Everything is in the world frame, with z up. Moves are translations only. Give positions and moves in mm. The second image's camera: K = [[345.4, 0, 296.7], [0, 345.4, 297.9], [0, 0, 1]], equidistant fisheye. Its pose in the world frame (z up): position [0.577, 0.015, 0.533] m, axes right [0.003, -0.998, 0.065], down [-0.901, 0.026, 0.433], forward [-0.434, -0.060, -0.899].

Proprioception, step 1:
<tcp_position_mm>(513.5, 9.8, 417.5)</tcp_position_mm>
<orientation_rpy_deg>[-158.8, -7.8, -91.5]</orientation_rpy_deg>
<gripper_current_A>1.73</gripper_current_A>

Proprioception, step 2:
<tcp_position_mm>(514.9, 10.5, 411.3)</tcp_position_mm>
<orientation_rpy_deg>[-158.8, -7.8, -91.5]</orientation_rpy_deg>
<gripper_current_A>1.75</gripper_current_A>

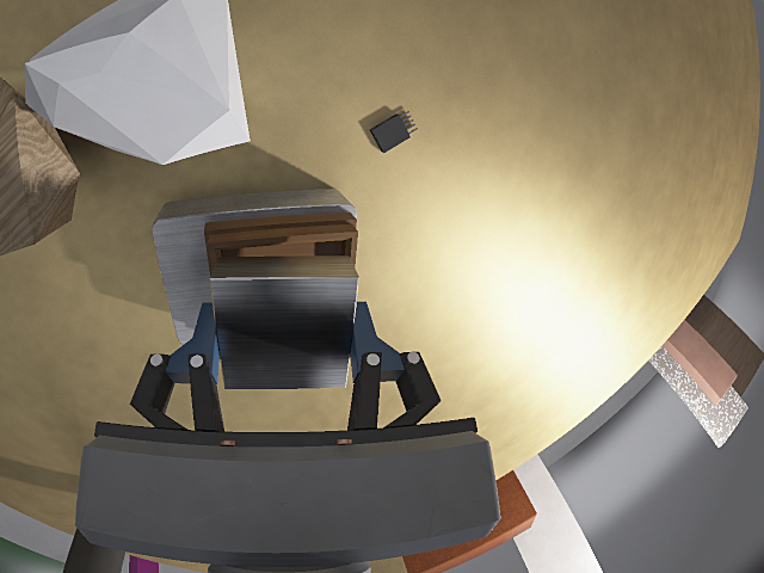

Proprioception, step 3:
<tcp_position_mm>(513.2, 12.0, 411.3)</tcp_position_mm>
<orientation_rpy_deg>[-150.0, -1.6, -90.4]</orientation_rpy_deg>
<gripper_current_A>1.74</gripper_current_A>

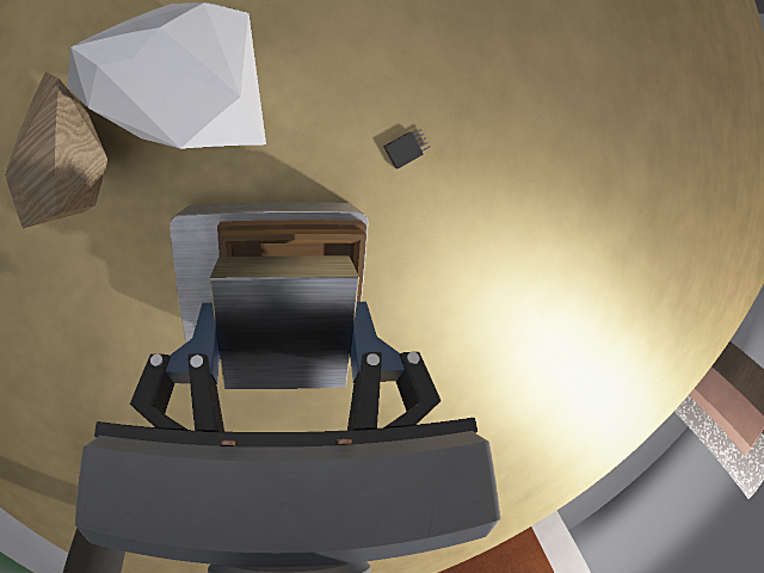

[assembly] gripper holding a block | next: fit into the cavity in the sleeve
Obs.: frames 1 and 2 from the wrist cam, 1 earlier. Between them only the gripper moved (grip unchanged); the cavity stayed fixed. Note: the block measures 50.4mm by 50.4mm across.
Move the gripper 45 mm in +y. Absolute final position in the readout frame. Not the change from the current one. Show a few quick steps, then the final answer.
Now at (513.2, 12.0, 411.3)
Move by (0.0, 45.0, 0.0)
x: 513.2 + 0.0 = 513.2
y: 12.0 + 45.0 = 57.0
z: 411.3 + 0.0 = 411.3
So: (513.2, 57.0, 411.3)

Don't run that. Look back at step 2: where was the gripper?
(514.9, 10.5, 411.3)

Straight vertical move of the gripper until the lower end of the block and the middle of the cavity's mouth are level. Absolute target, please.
(513.2, 12.0, 402.6)
